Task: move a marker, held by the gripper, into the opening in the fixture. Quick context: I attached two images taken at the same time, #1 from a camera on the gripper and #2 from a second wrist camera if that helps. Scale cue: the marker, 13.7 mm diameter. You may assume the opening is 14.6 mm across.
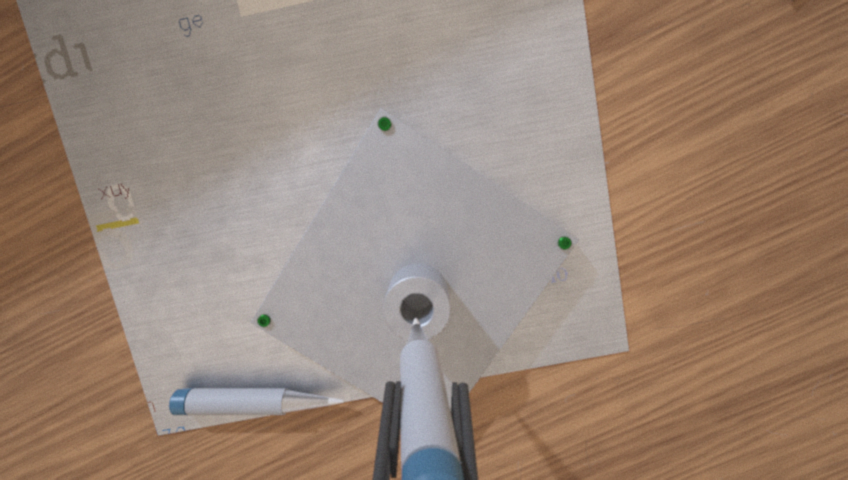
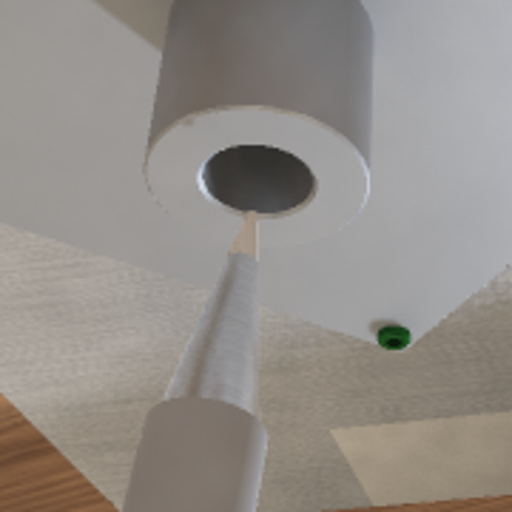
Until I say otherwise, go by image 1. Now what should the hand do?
Swing the marker's tail end 5° left and 4° toward the camera, pivoting on its leading end. Shift the marker 0.002 m toward the camera. Then push it straight in.
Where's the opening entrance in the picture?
(416, 309)
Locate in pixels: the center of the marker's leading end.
(415, 320)
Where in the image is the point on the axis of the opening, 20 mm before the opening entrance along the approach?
(415, 326)
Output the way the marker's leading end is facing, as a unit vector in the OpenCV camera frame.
[-0.06, -0.23, 0.97]
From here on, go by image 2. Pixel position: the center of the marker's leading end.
(252, 214)
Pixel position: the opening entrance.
(257, 183)
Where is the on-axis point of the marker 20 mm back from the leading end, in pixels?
(225, 342)
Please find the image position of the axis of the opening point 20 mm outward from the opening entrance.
(245, 311)
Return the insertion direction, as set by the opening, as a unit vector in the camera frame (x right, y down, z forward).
[0.00, -0.82, 0.58]
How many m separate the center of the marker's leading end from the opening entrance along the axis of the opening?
0.007 m
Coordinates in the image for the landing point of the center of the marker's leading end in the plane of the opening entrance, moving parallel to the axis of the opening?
(256, 172)
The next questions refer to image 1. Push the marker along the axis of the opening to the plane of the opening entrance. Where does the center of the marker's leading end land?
(416, 314)
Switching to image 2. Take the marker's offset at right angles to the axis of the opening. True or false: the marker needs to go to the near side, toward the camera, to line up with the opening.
False
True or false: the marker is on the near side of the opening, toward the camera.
True
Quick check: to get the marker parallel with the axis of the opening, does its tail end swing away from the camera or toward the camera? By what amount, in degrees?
Away, 3°
